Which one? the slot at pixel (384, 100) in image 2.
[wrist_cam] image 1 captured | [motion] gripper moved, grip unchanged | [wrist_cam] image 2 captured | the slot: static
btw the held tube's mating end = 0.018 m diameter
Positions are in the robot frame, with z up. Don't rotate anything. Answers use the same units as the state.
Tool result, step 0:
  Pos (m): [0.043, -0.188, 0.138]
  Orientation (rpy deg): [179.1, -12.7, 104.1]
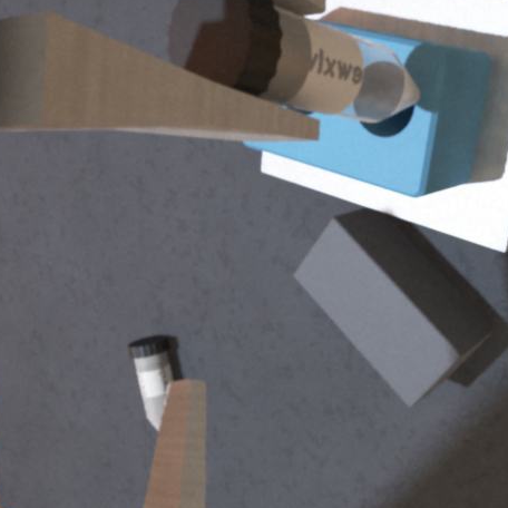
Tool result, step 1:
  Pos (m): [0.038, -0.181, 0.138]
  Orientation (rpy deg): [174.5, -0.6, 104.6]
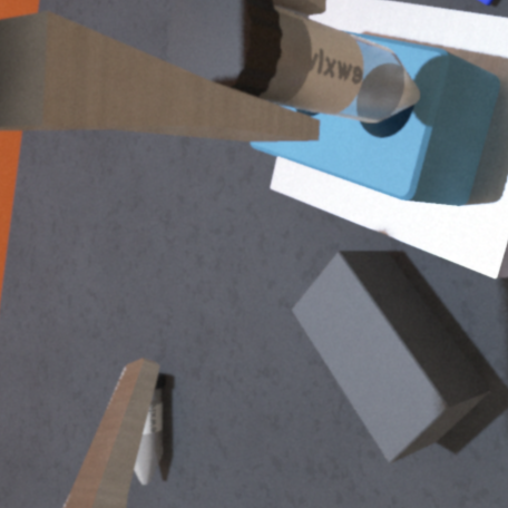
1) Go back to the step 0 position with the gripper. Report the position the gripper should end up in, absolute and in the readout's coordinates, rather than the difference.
[0.043, -0.188, 0.138]
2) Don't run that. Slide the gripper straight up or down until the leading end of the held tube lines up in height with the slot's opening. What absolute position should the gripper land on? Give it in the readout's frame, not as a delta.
[0.038, -0.181, 0.137]
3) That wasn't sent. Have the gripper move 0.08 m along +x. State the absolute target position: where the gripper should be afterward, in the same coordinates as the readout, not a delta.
[0.118, -0.181, 0.138]
